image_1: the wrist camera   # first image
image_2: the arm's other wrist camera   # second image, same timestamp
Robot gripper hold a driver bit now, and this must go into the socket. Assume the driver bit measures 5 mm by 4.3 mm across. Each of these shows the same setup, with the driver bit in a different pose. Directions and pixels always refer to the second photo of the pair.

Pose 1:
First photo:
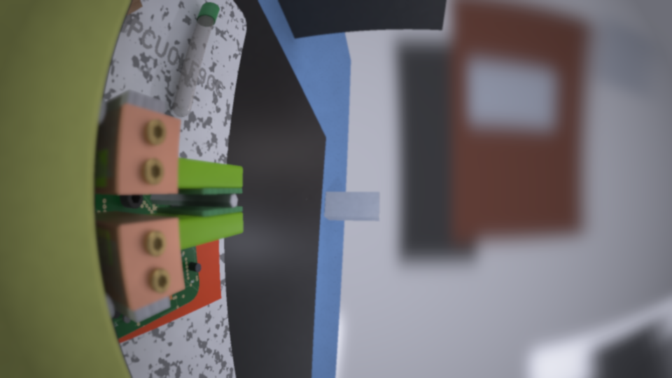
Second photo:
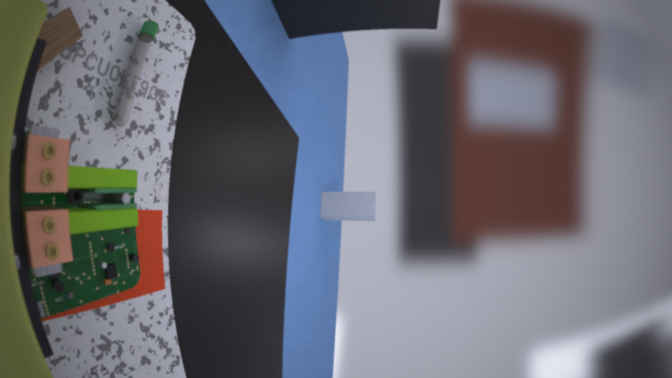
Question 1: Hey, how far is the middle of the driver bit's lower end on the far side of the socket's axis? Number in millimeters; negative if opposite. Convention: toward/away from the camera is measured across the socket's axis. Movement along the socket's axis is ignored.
1.7
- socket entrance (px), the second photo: x=77, y=196

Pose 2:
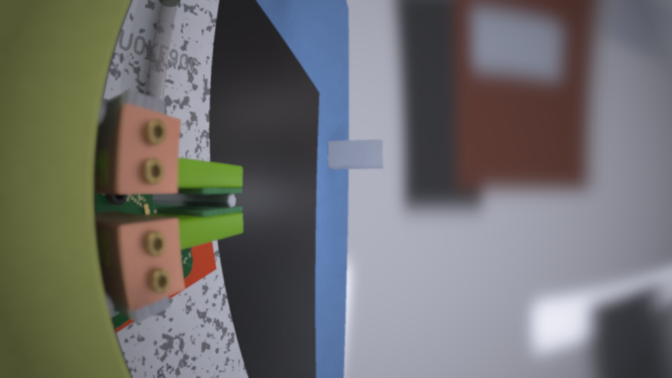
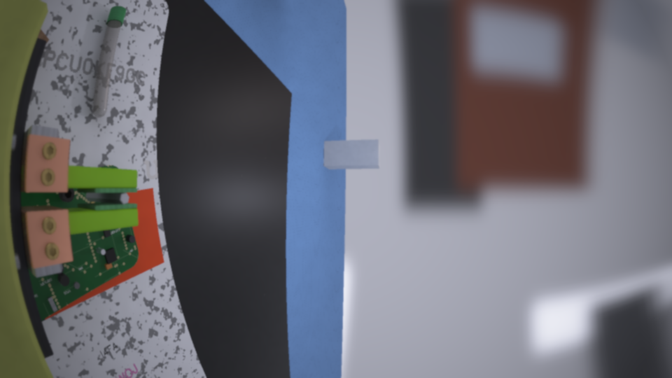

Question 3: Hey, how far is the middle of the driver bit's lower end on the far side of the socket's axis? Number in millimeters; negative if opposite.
4.9
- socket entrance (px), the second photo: x=68, y=193

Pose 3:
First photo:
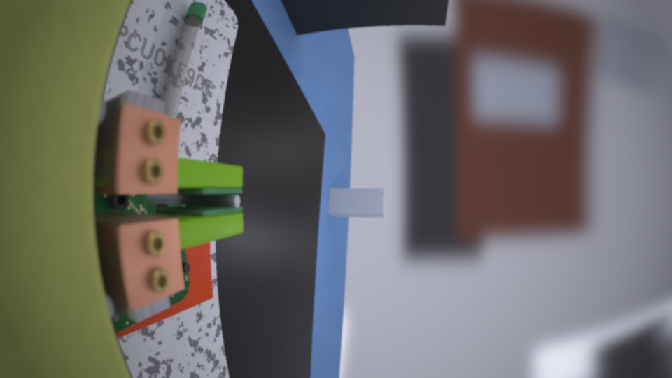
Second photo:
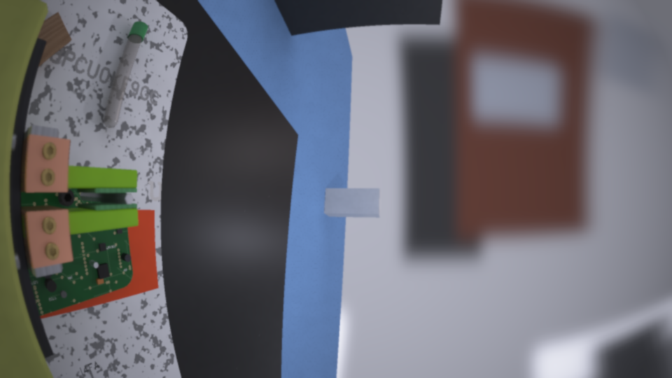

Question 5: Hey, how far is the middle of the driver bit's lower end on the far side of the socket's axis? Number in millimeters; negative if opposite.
2.7
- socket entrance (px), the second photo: x=67, y=197

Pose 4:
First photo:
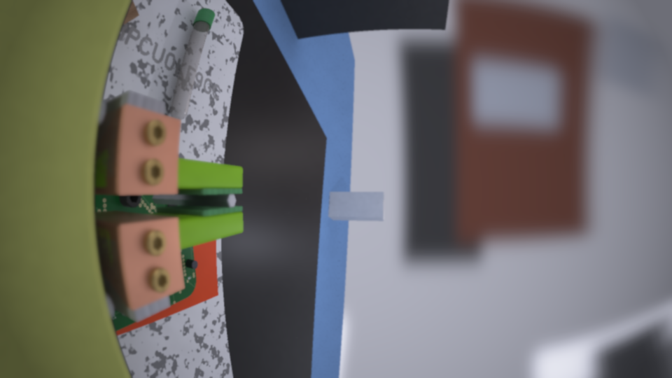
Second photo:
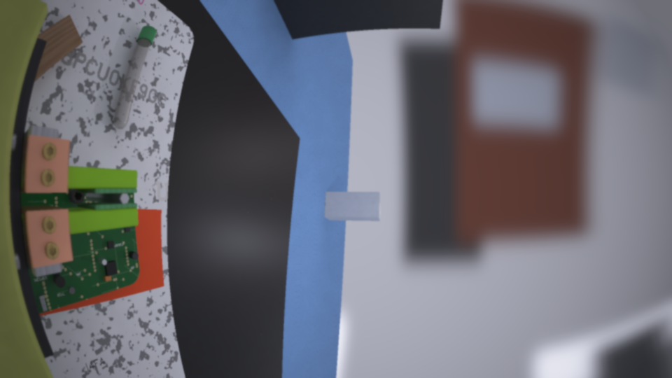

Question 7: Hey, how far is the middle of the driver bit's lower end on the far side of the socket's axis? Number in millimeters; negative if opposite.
0.0
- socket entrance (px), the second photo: x=78, y=195

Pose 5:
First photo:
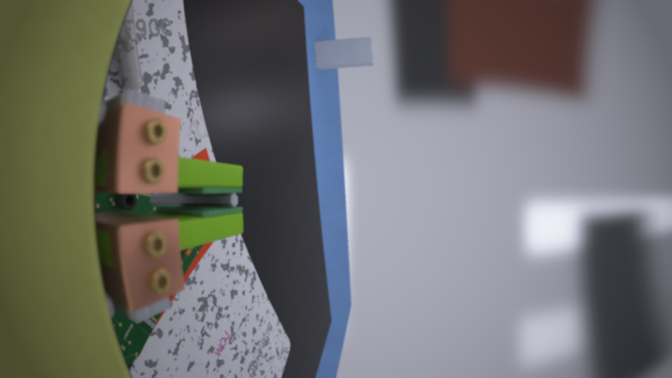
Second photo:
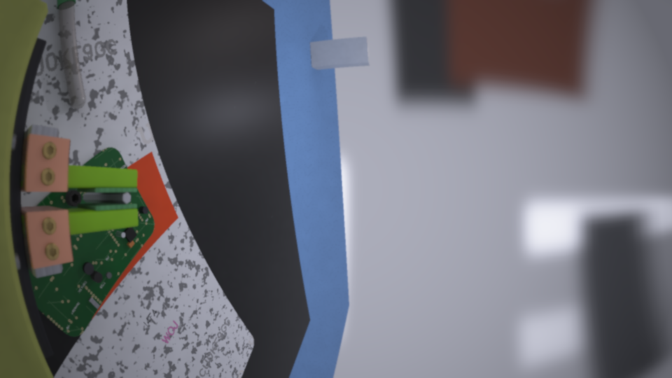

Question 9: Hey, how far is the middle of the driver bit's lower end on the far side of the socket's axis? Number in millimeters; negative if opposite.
-1.0
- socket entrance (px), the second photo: x=75, y=198

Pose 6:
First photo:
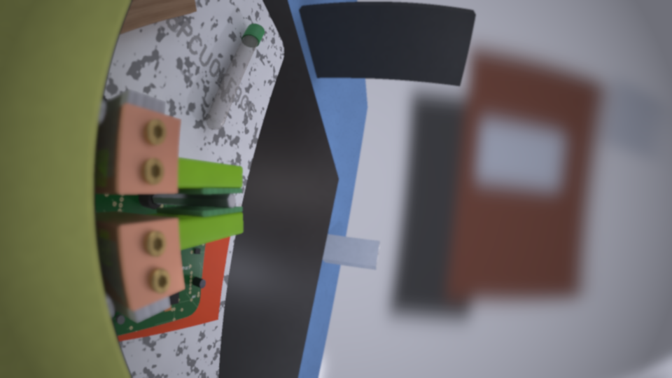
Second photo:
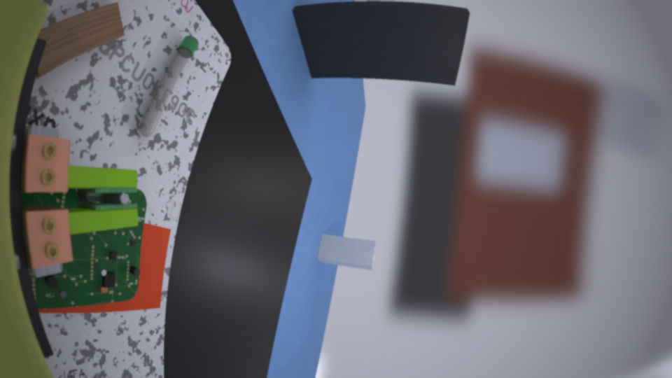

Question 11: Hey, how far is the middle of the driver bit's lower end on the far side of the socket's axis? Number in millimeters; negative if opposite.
-0.1
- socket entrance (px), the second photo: x=89, y=196
